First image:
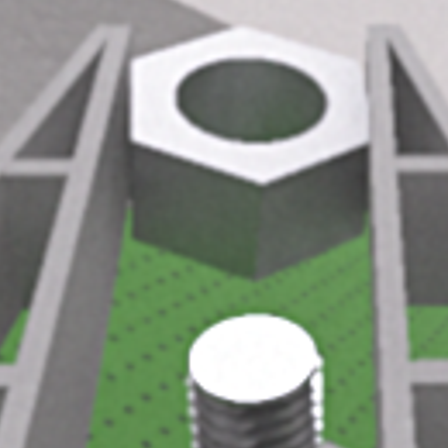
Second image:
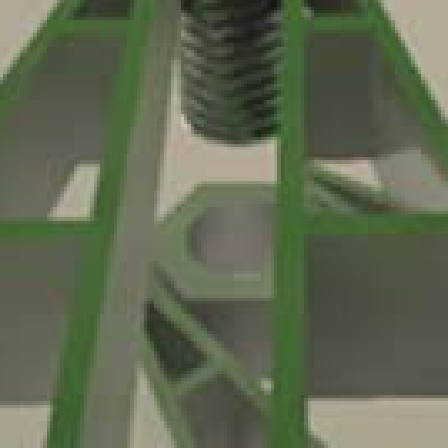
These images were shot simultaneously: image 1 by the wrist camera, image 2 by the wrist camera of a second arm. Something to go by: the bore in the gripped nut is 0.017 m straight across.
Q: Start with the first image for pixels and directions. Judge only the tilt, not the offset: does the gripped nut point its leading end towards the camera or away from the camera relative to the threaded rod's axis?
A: Away
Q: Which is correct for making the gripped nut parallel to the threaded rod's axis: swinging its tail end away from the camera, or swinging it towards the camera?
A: Away
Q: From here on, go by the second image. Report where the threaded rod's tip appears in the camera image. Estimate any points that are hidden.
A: x=240, y=109
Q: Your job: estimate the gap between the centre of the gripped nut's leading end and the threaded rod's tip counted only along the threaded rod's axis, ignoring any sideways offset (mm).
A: 22.9
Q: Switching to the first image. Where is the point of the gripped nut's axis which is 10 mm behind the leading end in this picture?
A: x=249, y=125
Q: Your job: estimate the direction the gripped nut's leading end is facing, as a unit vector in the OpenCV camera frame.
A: [-0.10, 0.86, 0.50]
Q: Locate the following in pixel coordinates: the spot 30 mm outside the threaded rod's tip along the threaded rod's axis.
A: x=241, y=144
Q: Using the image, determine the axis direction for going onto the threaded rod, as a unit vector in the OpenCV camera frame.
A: [0.01, 0.90, 0.44]
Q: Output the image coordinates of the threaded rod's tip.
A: x=252, y=356
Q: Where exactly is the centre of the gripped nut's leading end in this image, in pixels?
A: x=244, y=196
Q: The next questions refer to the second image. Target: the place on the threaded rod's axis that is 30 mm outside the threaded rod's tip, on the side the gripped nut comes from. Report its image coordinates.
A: x=249, y=274
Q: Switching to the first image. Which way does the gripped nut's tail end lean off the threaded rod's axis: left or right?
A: Right
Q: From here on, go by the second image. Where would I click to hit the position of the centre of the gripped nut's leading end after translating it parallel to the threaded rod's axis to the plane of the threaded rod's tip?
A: x=240, y=109
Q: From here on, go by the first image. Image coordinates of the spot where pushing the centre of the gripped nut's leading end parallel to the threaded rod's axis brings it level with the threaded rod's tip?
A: x=252, y=355
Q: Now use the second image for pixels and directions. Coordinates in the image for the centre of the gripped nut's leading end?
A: x=246, y=236
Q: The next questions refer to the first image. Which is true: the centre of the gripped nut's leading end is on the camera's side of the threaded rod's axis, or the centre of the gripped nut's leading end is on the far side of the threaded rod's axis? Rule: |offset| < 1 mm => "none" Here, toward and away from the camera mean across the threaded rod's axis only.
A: none
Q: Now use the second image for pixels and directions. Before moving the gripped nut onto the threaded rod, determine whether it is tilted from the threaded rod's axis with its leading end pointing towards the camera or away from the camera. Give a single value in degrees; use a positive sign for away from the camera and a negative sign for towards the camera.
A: 7
